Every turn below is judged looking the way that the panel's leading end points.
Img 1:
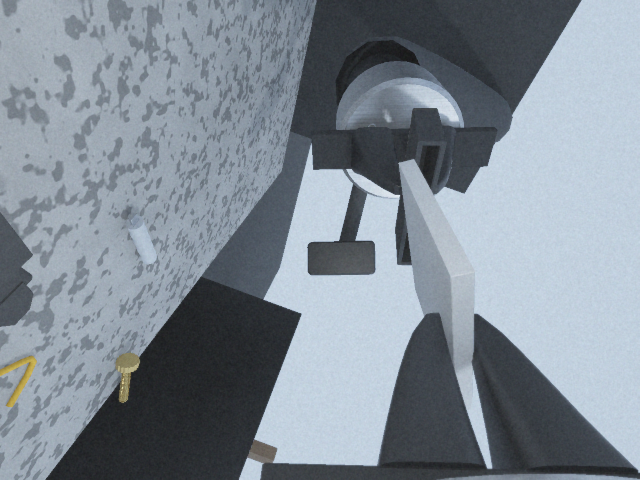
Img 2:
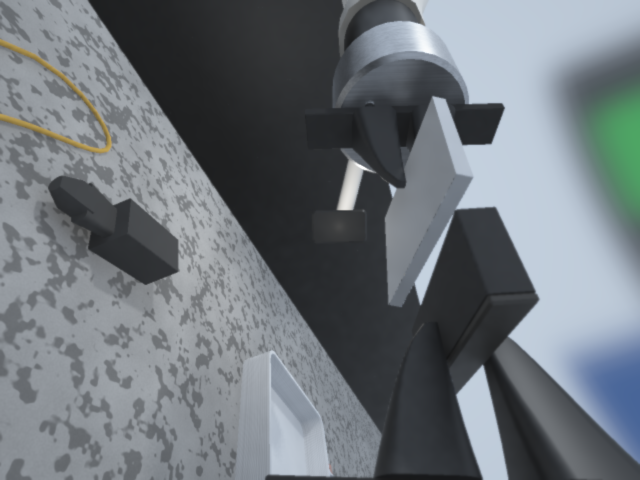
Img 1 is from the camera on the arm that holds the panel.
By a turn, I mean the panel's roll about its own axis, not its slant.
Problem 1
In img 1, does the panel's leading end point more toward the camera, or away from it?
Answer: Away
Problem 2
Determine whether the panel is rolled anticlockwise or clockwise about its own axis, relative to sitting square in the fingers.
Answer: Anticlockwise
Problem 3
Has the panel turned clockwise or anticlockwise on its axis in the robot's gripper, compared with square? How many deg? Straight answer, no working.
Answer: Anticlockwise, 12.3°
